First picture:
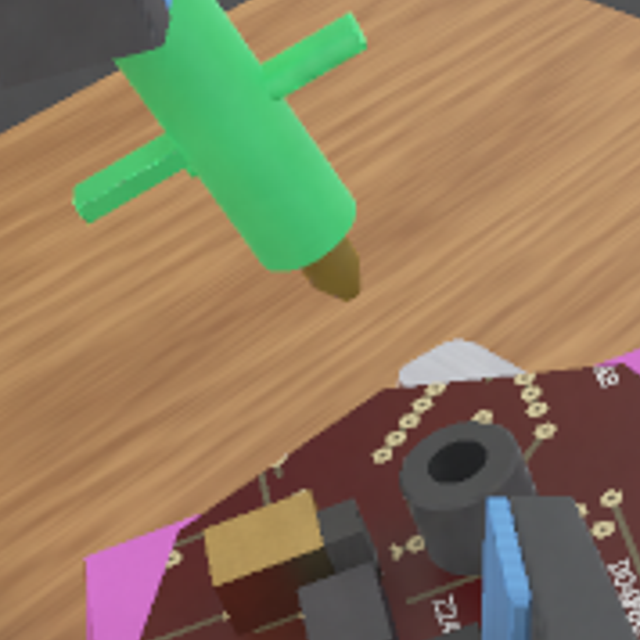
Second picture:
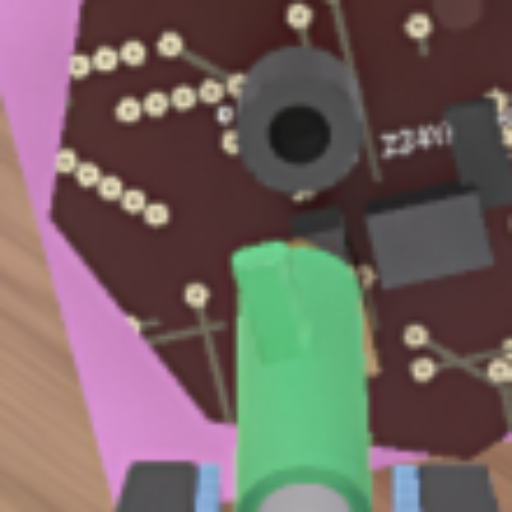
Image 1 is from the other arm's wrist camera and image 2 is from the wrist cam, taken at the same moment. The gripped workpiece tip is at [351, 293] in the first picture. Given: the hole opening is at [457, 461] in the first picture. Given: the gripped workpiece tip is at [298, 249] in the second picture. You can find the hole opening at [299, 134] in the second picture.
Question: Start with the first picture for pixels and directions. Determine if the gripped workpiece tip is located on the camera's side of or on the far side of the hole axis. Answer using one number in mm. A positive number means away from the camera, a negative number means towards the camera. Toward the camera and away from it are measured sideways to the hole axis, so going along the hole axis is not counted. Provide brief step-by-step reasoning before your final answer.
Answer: The first picture: leading end at [351, 293], hole at [457, 461]
The second picture: leading end at [298, 249], hole at [299, 134]
Let g be the gap along the axis, d the offset away from the first picture's camera, and s the offset to the right in the first picture
s ≈ -2.8 mm
In the first picture it looks 16.4 mm out along the axis: 0.77 g + 0.63 d = 16.4
In the second picture it looks 0.1 mm across the axis (right is positive): -0.95 d - 0.3 s = 0.1
Solving: g = 20.7 mm, d = 0.8 mm
So: 0.8
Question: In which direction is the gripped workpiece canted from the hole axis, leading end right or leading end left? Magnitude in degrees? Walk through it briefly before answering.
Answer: Leading end at [351, 293]
20 mm back along its center line: [230, 123]
If it were straight, that would be at [272, 106]
The difference has a component of 45.0 px left
At about 12.25 px/mm, that's 45.0 / 12.25 = 3.7 mm
Its tail end leans asin(3.7 / 20) = 11° that way, so its leading end points right
So: right, 11°
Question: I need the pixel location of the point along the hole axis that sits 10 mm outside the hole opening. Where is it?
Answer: [422, 377]
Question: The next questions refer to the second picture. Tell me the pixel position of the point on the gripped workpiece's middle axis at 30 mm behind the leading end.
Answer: [303, 474]
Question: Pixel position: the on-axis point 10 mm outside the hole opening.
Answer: [298, 172]
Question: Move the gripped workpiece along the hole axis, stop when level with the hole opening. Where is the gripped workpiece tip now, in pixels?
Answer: [300, 166]
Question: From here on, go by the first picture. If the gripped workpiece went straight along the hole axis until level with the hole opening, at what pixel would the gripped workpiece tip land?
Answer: [425, 469]
